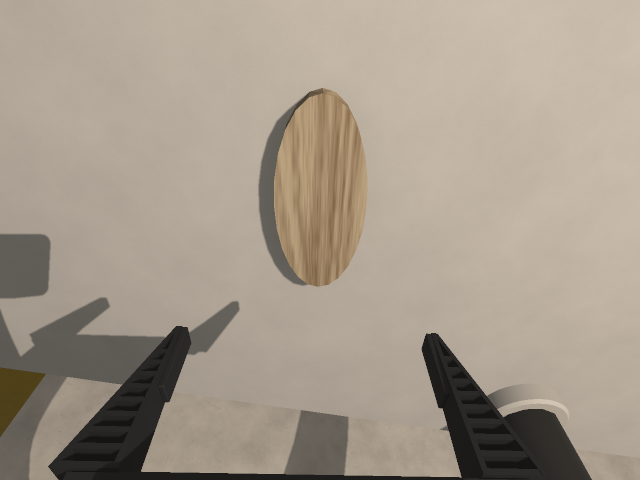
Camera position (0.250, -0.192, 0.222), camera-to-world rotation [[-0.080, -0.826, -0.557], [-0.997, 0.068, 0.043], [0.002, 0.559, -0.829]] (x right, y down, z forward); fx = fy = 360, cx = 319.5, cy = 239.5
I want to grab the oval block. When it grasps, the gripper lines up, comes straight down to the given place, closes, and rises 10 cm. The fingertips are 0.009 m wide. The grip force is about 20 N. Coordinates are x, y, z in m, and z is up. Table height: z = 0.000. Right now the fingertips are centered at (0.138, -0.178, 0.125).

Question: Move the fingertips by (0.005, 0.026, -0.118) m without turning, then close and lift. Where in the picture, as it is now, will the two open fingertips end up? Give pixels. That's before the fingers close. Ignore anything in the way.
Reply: (202, 193) and (342, 198)

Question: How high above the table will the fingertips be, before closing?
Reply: 0.007 m

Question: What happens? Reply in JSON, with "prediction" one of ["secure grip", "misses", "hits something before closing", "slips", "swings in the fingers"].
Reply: {"prediction": "hits something before closing"}

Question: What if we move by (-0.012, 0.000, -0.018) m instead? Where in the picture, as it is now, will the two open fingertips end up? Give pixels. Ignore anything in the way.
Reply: (208, 321) and (411, 327)

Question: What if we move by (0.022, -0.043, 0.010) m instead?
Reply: (288, 306) and (562, 314)
